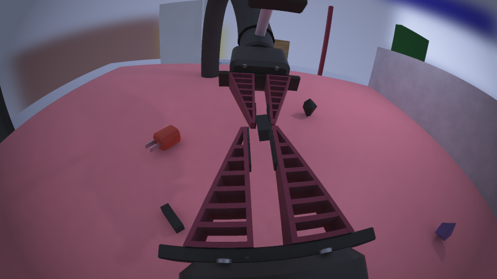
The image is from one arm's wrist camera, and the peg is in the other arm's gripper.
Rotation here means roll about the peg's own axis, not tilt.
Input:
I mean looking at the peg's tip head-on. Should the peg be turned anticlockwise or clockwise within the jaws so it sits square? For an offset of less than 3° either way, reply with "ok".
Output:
clockwise
